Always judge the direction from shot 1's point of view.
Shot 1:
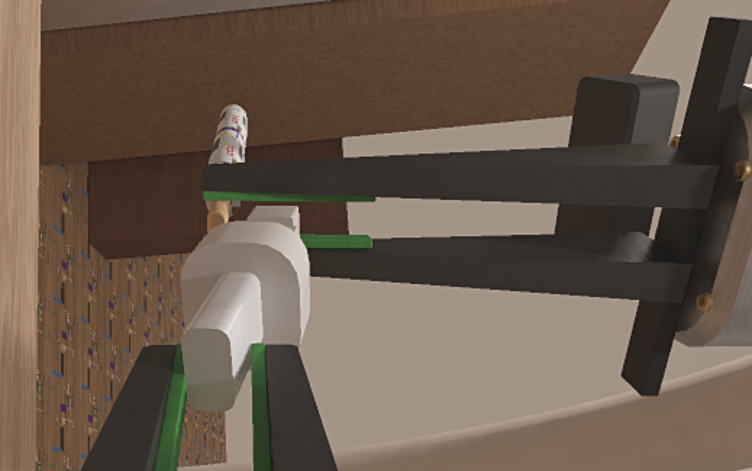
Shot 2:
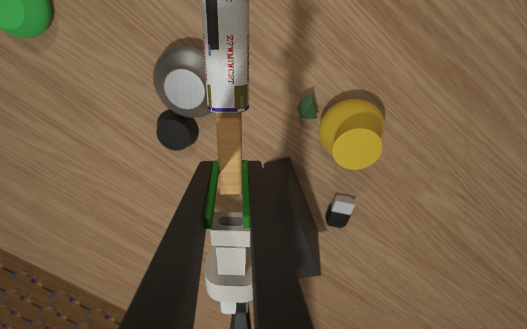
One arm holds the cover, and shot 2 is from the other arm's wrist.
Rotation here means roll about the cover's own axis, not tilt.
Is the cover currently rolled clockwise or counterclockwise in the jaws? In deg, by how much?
counterclockwise, 3 deg
